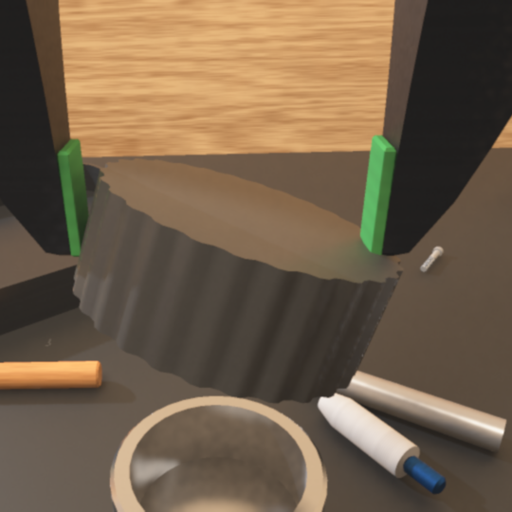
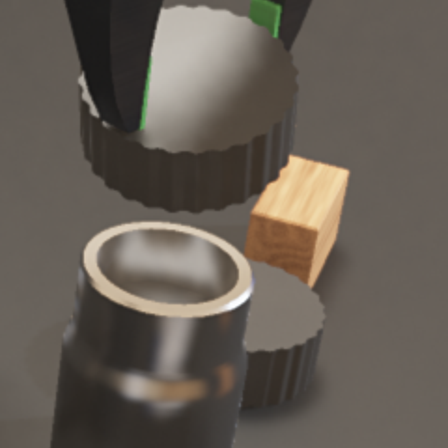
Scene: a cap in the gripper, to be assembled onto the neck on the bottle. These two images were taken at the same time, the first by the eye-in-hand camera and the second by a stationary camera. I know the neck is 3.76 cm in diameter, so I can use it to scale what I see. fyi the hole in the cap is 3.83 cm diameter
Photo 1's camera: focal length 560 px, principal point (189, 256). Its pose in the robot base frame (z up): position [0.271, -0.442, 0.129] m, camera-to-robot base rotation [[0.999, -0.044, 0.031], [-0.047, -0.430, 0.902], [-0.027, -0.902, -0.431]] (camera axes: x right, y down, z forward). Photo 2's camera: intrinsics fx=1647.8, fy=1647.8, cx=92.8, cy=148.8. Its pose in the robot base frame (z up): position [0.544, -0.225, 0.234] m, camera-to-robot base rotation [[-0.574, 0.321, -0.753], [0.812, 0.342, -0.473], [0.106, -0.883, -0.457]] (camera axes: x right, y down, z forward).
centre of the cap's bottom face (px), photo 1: (216, 311)
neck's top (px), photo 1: (217, 463)
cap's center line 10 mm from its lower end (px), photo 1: (237, 251)
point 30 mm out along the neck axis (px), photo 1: (216, 317)
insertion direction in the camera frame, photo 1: [0.03, 0.90, 0.43]
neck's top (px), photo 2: (167, 265)
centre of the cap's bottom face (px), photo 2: (187, 136)
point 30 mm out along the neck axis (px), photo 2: (186, 140)
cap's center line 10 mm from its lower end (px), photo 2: (187, 100)
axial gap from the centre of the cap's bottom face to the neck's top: 31.0 mm
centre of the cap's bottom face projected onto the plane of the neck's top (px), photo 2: (167, 265)
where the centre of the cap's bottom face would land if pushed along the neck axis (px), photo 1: (217, 463)

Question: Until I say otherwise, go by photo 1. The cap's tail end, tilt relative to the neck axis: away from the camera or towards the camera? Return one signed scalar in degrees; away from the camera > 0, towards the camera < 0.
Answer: 6

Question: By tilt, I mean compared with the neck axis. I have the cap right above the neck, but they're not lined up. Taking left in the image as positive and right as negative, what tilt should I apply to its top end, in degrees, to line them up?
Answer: 18°
